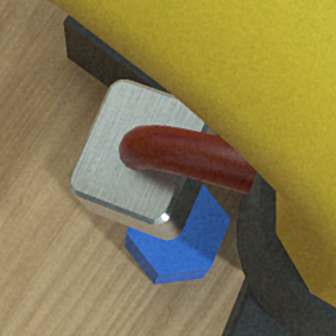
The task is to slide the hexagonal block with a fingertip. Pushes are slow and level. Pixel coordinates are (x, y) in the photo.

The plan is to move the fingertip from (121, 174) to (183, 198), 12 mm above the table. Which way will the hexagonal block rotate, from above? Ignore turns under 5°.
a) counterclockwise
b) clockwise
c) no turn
b
